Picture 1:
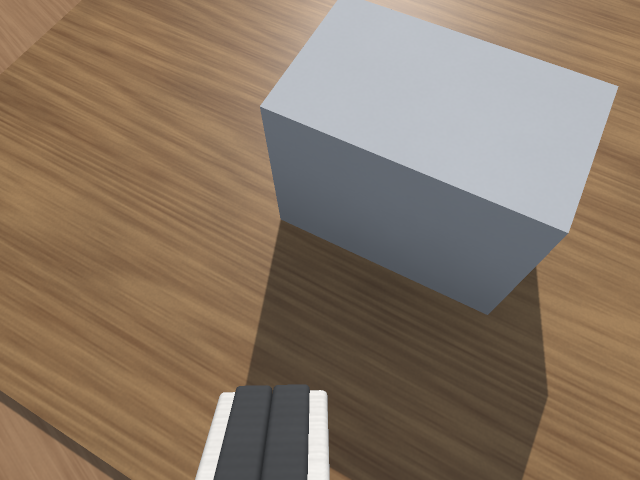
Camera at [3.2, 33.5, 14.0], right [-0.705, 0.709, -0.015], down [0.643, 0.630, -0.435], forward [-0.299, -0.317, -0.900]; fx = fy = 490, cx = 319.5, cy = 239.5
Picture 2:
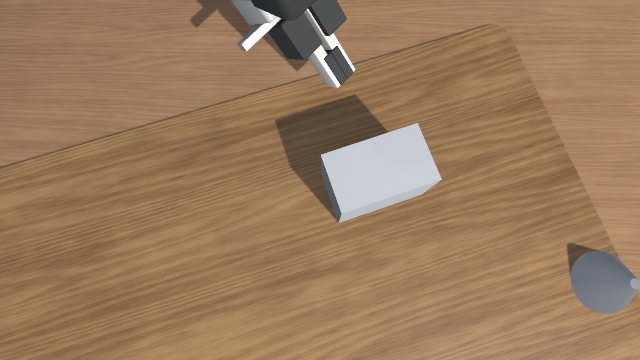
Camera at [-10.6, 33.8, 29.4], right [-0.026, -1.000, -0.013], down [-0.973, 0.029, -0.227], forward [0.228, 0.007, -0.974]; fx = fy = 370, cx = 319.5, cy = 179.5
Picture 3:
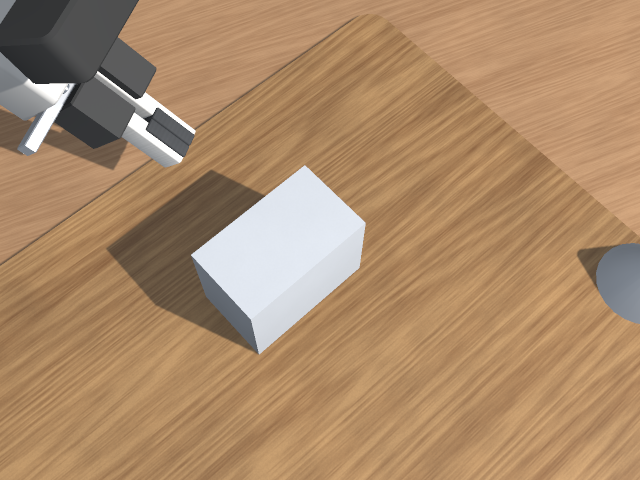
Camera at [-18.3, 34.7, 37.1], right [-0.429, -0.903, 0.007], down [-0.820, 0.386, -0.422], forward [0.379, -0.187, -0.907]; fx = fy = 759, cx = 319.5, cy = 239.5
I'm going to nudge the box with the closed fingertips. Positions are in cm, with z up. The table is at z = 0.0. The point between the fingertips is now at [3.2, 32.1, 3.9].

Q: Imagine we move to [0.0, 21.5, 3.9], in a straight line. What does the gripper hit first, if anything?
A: Nothing
